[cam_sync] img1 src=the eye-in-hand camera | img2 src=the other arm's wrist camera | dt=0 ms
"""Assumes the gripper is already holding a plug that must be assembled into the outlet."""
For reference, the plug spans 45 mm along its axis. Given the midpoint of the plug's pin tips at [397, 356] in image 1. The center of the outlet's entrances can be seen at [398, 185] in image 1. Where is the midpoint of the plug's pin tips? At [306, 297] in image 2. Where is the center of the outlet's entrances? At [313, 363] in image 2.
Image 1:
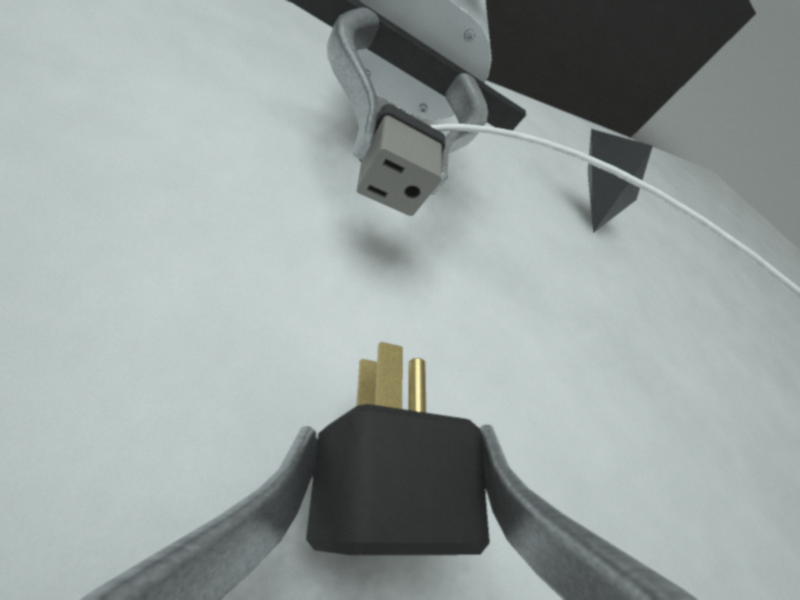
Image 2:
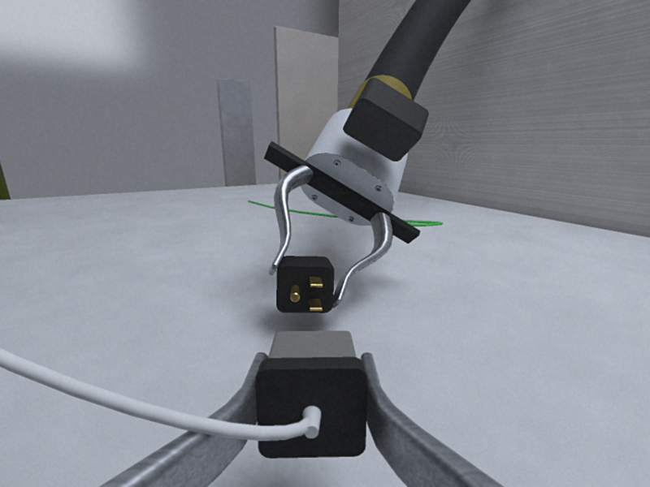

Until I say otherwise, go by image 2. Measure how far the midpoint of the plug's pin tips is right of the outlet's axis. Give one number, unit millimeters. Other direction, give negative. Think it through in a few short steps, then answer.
Tip at [306, 297], outlet at [313, 363]
Gap along the axis ≈ 65.7 mm
Pushed straight in, it lands at [299, 365]
Its miss has a component of 13.8 px left
Scale that way ≈ 3.15 px/mm
Offset = 13.8 / 3.15 = 4.4 mm
Answer: -4.4
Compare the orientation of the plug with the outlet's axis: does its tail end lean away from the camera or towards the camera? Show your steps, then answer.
Tip at [306, 297]
30 mm back along its center line: [304, 283]
If it were straight, that would be at [308, 281]
The difference has a component of 2.1 px away from the camera
At about 1.59 px/mm, that's 2.1 / 1.59 = 1.3 mm
Its tail end leans asin(1.3 / 30) = 2° that way, so its tip points towards the camera
Answer: Away
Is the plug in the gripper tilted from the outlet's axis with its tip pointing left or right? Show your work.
Tip at [306, 297]
30 mm back along its center line: [304, 283]
If it were straight, that would be at [308, 281]
The difference has a component of 3.1 px left
At about 1.65 px/mm, that's 3.1 / 1.65 = 1.9 mm
Its tail end leans asin(1.9 / 30) = 4° that way, so its tip points right
Answer: Right
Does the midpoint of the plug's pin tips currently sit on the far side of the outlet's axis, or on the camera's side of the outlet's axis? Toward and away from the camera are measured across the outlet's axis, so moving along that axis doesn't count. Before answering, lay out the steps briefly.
Image 2: tip at [306, 297], outlet at [313, 363]
Image 1: tip at [397, 356], outlet at [398, 185]
Let g be the gap along the axis, d the offset away from image 2's camera, and s the offset to the right in image 2
s ≈ -4.4 mm
In image 2 it looks 31.7 mm out along the axis: 0.49 g - 0.87 d - 0.04 s = 31.7
In image 1 it looks 44.1 mm out along the axis: 0.64 g + 0.72 d - 0.27 s = 44.1
Solving: g = 66.0 mm, d = 0.9 mm
Answer: Far side
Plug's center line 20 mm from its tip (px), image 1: [396, 433]
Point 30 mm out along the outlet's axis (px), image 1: [392, 249]
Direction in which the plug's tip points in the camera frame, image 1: [0.02, -0.86, 0.50]
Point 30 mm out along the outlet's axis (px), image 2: [314, 324]
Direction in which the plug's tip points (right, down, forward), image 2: [0.09, 0.12, -0.99]
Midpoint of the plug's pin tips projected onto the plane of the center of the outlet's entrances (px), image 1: [408, 191]
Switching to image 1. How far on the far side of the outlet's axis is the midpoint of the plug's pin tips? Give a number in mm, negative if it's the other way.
2.4
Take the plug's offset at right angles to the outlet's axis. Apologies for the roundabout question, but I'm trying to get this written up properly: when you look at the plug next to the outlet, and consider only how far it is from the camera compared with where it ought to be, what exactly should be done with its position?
Move it closer to the camera
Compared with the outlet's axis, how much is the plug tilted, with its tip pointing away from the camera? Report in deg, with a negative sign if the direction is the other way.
-4
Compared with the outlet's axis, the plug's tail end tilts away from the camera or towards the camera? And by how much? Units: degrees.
4° away
